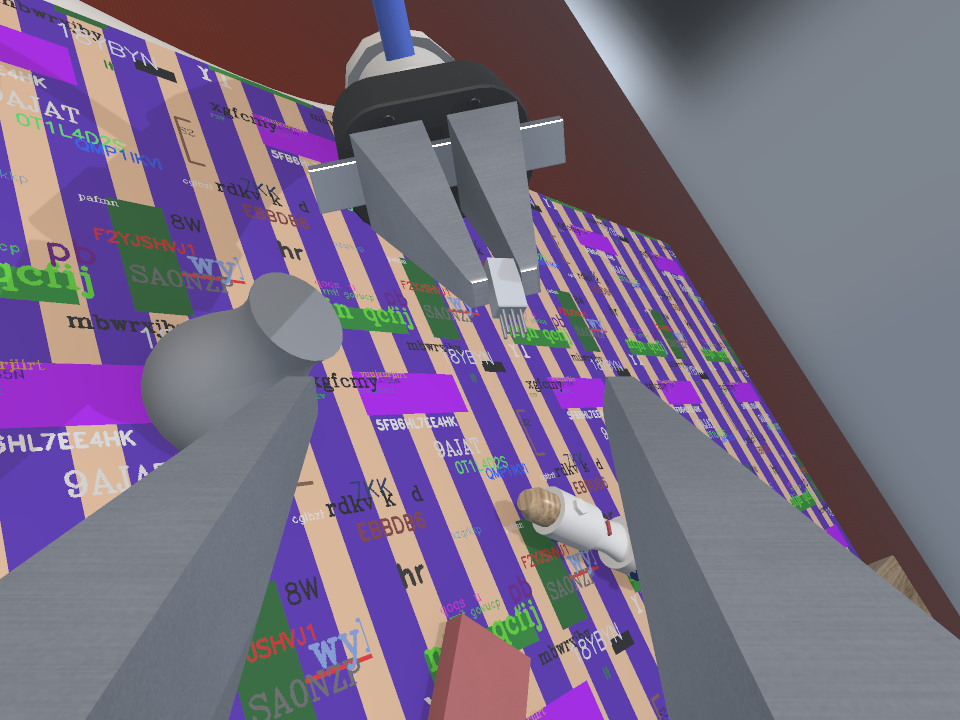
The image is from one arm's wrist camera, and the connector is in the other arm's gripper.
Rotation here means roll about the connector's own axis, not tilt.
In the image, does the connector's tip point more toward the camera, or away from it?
toward
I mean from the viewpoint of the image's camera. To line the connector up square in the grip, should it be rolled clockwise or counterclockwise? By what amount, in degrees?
counterclockwise, 16°
